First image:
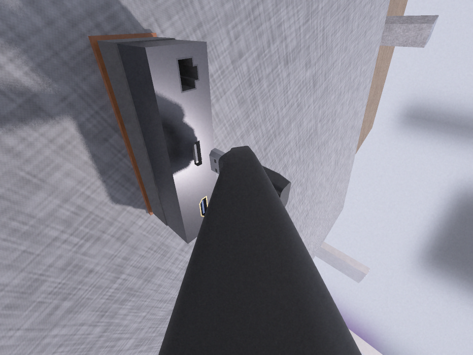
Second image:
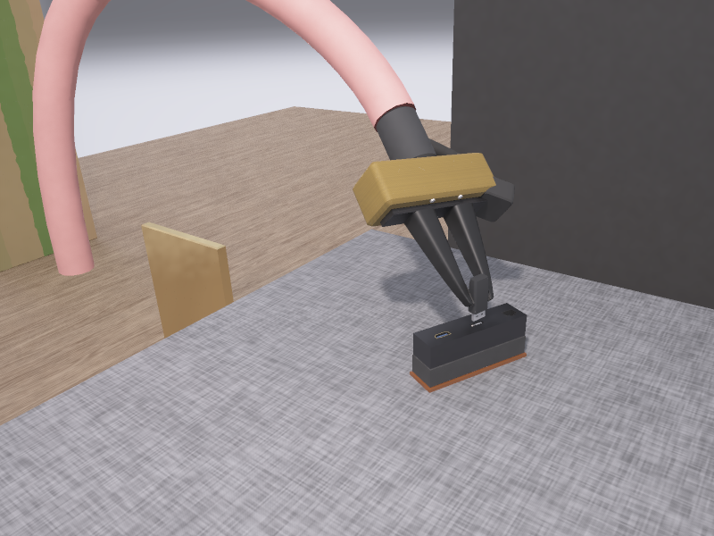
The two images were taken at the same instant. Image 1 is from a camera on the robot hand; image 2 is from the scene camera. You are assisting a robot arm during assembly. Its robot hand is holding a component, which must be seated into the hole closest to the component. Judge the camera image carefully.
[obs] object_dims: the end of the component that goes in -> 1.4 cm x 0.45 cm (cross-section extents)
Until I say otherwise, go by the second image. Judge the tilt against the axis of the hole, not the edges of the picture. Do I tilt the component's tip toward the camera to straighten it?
Yes.

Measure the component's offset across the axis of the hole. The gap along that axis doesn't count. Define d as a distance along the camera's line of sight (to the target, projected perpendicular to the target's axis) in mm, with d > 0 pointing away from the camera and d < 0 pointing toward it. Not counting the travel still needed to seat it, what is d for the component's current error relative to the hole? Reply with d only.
-4.2

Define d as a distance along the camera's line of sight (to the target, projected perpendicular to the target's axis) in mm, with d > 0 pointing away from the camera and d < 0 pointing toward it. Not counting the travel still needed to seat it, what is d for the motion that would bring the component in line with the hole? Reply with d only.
4.2

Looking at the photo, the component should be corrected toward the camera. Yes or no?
No

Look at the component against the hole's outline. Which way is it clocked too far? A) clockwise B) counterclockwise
B

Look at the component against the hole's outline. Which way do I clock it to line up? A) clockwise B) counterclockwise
A

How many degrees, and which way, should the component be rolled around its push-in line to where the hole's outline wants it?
5.2° clockwise.
